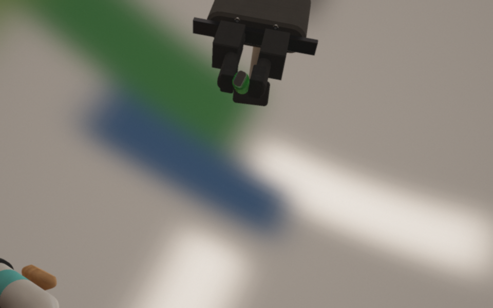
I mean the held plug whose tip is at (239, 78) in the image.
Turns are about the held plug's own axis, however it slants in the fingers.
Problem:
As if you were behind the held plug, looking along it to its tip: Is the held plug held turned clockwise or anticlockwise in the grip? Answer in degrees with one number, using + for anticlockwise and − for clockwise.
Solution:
16
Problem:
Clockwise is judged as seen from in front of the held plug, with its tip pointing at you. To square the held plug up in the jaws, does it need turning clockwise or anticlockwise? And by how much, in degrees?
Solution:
16° anticlockwise
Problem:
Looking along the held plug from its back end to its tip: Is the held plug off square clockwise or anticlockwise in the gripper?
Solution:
anticlockwise
